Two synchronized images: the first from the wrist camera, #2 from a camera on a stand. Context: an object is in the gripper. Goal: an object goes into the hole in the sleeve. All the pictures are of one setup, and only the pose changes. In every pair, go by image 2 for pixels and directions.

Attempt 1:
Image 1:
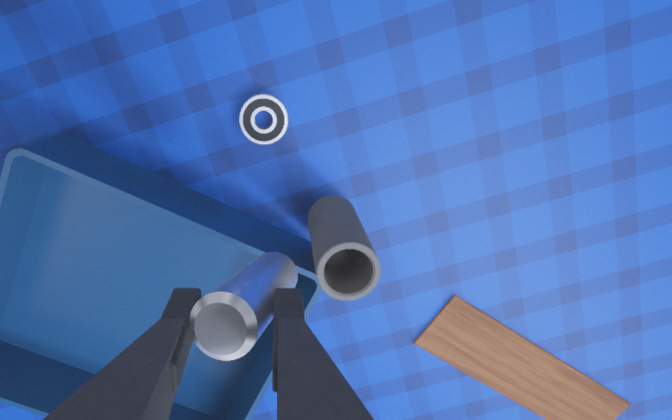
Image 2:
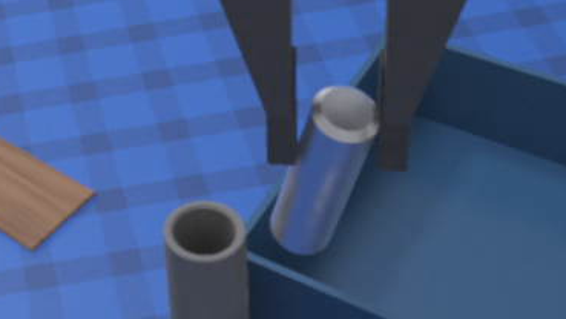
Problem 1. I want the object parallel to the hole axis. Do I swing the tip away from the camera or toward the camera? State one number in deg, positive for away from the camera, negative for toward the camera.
-14

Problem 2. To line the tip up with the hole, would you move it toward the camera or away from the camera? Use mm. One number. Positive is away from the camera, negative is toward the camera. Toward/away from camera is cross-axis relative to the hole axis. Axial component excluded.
2.6

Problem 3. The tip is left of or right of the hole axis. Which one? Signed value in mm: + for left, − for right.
-25.6

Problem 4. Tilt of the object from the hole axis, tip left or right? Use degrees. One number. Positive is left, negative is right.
10

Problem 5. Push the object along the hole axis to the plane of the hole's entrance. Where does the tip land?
(299, 238)

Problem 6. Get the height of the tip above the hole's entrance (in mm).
3.0 mm

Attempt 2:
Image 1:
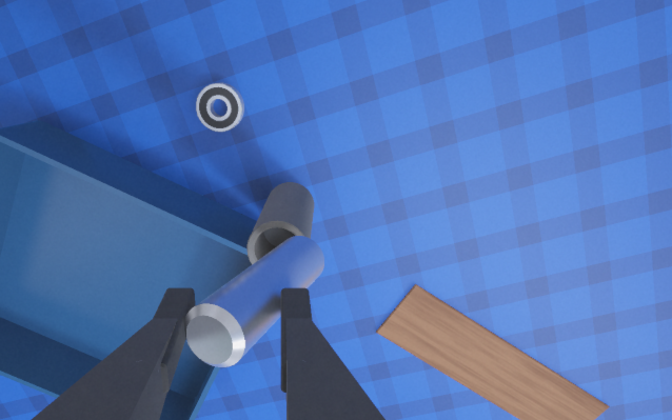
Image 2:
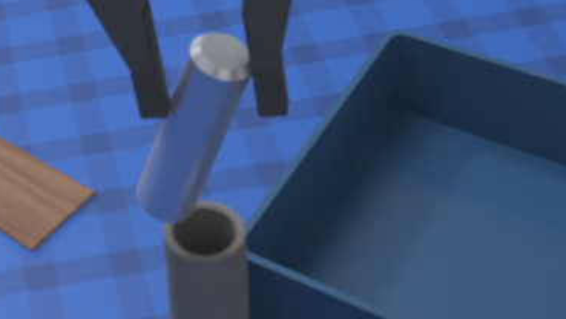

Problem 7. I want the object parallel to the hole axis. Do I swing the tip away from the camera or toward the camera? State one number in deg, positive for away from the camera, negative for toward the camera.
-5

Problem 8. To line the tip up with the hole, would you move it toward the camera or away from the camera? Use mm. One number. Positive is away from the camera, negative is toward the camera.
1.6

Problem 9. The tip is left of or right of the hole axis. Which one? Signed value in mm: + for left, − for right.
10.4

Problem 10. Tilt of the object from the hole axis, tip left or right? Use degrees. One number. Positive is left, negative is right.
17

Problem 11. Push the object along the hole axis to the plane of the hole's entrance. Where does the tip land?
(166, 235)

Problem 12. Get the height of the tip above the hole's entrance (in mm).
12.9 mm

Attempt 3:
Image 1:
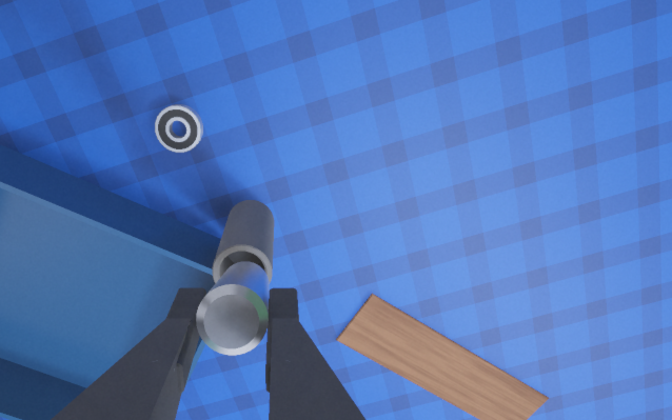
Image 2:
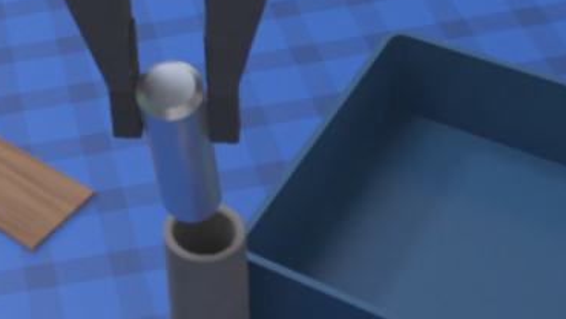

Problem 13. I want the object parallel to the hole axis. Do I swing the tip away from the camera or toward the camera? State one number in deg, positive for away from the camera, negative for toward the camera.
-18

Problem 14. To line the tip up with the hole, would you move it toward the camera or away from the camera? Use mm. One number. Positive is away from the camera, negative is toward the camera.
2.6

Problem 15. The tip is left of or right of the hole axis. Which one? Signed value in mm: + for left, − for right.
2.7

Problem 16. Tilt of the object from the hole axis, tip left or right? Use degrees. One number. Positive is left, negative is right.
-3

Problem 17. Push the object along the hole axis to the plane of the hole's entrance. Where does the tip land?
(194, 237)

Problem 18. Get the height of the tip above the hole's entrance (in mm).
15.6 mm

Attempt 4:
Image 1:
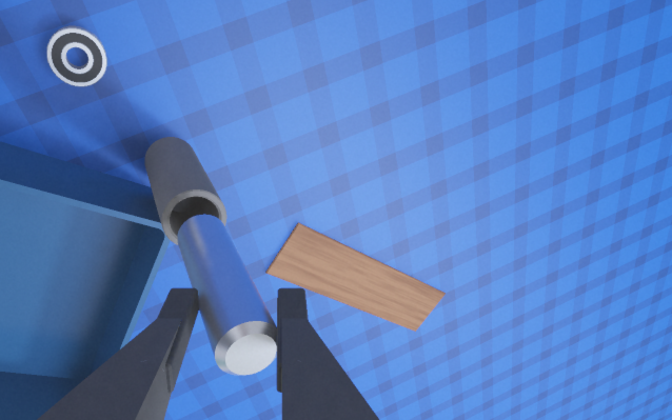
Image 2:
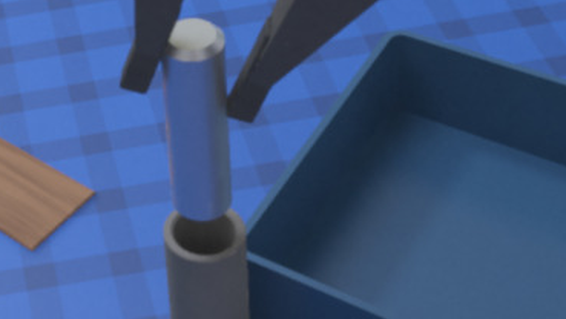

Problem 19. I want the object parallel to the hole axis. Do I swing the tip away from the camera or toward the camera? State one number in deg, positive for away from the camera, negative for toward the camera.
0

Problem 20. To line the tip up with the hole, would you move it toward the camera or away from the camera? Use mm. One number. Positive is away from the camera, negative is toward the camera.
0.1

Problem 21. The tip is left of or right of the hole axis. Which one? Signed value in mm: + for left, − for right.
0.1

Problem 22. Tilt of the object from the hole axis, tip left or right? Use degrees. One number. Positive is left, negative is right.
0

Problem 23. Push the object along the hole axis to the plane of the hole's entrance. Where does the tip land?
(203, 230)

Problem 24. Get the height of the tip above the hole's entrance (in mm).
10.6 mm
